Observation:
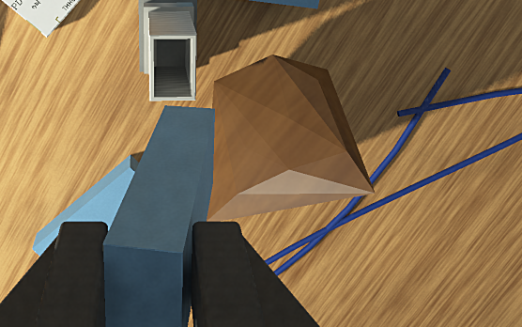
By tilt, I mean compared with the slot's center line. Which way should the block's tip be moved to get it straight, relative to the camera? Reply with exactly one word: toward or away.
toward
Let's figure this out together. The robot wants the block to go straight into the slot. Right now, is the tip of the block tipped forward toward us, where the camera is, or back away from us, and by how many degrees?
Back away from us, 2 degrees.
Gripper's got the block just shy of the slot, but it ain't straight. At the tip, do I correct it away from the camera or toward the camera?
Toward
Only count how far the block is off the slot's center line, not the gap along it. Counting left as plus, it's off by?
-1 mm
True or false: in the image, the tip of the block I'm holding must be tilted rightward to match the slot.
False
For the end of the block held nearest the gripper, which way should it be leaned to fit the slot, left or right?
right
